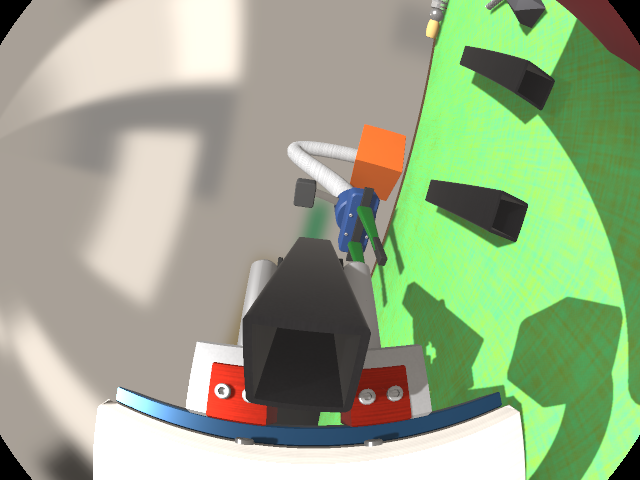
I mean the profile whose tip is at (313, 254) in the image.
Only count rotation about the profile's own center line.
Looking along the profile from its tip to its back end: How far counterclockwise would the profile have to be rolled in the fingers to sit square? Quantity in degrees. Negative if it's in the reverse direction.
-5
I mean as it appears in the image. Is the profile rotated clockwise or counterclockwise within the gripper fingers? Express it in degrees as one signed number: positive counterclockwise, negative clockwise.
-5
